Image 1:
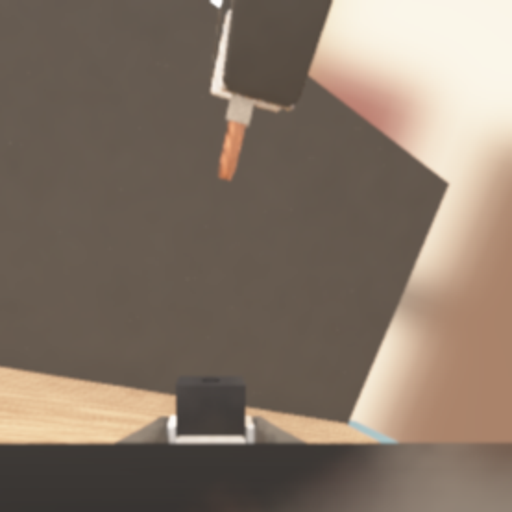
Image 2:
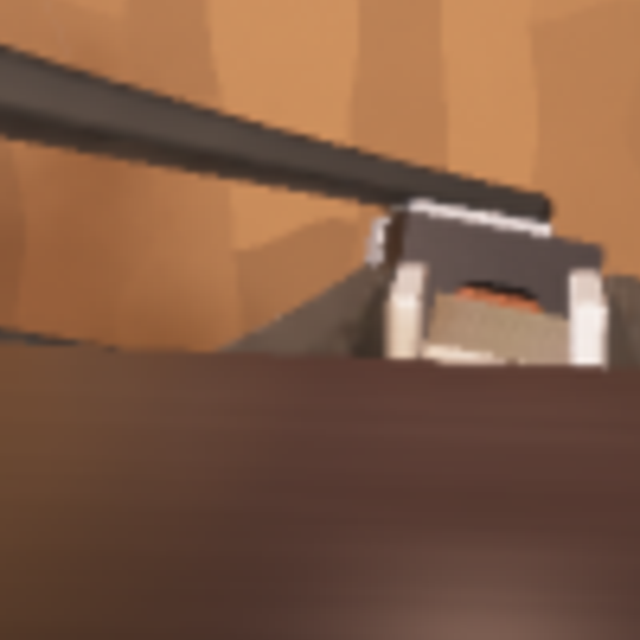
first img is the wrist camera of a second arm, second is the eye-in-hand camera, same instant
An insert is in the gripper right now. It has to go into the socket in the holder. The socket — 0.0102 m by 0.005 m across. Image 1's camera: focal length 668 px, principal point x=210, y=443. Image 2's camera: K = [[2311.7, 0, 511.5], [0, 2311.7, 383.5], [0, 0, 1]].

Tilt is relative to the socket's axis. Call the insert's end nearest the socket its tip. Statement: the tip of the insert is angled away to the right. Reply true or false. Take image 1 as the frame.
false
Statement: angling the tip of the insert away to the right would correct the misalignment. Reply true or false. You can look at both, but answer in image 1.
true
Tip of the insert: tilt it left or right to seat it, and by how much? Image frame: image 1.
Right by 13.3°
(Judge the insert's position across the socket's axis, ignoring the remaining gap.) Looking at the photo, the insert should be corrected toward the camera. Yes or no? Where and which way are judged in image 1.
No
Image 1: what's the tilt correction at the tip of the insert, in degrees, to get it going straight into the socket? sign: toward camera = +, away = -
+11.8°
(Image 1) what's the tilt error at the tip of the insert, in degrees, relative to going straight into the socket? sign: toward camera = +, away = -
-11.8°
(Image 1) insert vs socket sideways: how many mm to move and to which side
3.5 mm, left
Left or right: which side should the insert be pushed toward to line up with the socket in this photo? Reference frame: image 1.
left
